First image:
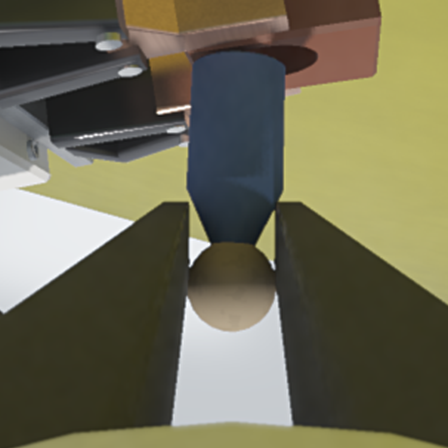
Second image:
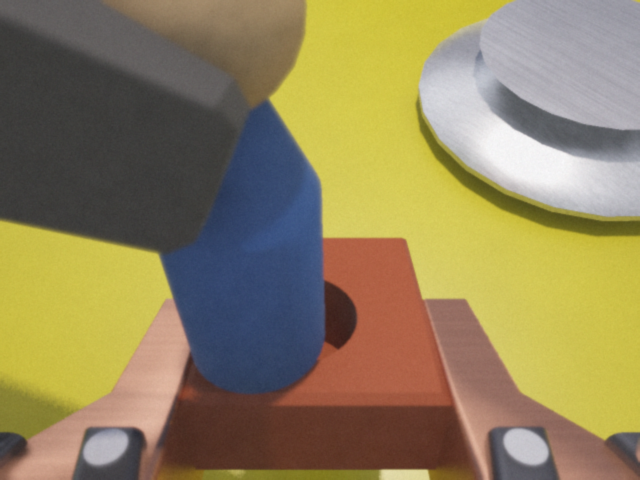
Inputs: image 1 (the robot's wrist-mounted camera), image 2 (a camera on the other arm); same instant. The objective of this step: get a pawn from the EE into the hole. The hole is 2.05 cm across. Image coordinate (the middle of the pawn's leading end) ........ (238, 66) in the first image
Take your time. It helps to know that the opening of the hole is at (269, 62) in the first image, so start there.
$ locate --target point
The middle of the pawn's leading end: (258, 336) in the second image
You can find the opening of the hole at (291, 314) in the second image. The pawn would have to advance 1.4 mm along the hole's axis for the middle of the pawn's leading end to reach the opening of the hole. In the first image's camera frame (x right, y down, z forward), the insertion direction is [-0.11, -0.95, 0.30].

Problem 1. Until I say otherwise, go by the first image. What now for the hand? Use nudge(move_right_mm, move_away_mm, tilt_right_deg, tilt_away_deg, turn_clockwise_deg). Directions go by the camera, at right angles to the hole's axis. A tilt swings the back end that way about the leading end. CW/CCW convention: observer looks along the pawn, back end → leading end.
nudge(6.5, 4.1, 8, 1, 0)
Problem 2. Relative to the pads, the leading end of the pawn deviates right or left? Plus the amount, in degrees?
right, 2°
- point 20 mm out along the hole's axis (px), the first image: (281, 155)
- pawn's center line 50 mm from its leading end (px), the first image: (230, 317)
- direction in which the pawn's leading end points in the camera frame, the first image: [0.03, -0.95, 0.31]
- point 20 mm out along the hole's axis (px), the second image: (287, 202)
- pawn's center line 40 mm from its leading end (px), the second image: (211, 61)
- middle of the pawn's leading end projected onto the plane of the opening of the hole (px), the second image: (259, 343)
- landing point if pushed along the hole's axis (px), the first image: (238, 60)
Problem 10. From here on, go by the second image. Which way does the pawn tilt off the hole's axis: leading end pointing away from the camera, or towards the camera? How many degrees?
away, 8°
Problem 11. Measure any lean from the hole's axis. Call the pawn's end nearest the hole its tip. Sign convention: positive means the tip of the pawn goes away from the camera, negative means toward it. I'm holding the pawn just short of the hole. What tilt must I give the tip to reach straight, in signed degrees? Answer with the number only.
-8
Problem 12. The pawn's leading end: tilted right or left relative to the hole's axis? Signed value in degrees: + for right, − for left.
2
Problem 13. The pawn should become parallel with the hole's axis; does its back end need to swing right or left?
right
